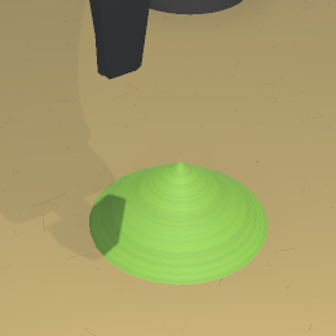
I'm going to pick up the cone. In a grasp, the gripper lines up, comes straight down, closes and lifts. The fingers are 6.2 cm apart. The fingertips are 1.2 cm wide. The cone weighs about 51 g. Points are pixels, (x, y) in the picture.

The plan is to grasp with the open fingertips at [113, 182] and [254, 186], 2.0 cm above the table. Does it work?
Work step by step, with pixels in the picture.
Way in: clear.
The fingers overlap it by 1.1 cm from their tips.
They meet a corner or a slope.
That's too steep for friction to hold.
Answer: No.
